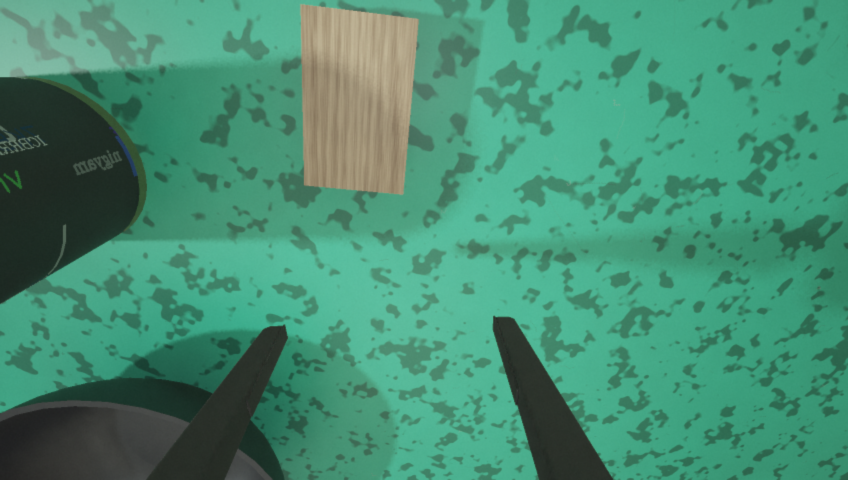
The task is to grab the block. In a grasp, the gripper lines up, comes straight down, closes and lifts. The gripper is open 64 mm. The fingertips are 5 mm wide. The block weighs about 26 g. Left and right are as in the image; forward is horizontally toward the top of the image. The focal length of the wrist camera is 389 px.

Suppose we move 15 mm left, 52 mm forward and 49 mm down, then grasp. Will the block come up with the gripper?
Yes.

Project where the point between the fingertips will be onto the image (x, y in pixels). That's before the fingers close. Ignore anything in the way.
(352, 130)
